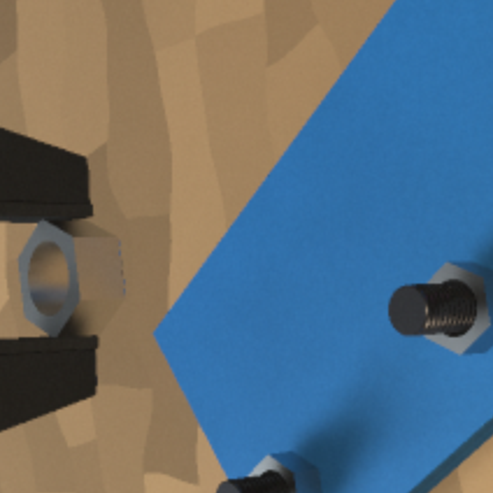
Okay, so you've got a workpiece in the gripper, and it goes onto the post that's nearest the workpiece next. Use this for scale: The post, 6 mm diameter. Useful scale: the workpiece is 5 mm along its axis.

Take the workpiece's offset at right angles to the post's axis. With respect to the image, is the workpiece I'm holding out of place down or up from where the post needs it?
up

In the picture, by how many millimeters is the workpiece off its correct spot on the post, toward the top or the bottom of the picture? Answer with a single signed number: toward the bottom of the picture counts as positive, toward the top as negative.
-4.4 mm

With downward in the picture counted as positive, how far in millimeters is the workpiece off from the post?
-4.4 mm

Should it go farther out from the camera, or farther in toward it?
Farther in toward the camera, 1.5 mm.

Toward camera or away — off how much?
1.5 mm away from the camera.

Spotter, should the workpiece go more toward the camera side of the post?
Yes
